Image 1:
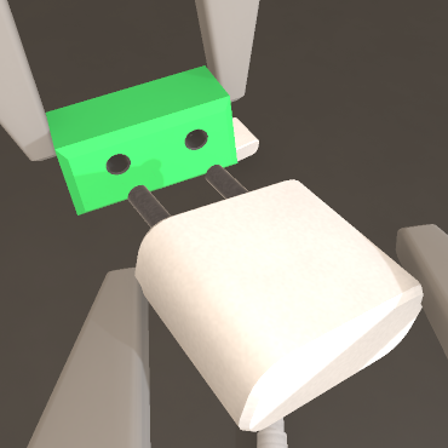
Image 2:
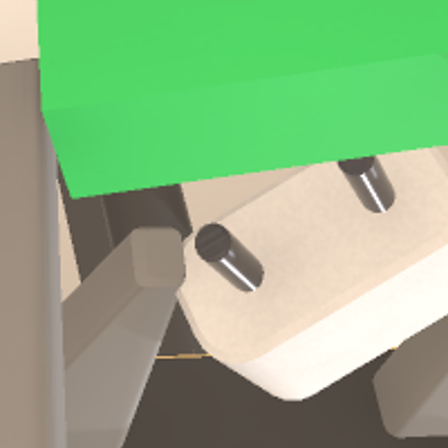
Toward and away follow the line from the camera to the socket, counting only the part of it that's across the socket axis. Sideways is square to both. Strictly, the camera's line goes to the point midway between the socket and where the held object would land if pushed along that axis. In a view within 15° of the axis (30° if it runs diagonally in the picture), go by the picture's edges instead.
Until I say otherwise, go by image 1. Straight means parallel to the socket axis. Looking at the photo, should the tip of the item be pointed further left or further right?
It should be pointed further right.
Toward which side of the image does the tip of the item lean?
Left
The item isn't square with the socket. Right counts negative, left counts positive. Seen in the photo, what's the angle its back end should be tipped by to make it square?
13°
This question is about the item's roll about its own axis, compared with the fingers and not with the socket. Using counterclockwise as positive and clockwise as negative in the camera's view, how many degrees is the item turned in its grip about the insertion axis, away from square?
-20°
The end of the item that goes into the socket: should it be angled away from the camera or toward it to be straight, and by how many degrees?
Away from the camera, 10°
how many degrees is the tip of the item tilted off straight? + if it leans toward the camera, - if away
+10°
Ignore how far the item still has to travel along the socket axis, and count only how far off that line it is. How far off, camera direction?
2.4 mm too close to the camera.
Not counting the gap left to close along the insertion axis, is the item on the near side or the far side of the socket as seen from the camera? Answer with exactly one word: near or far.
near
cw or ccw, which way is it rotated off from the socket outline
cw
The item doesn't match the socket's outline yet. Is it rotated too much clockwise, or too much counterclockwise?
It's rotated too much clockwise.
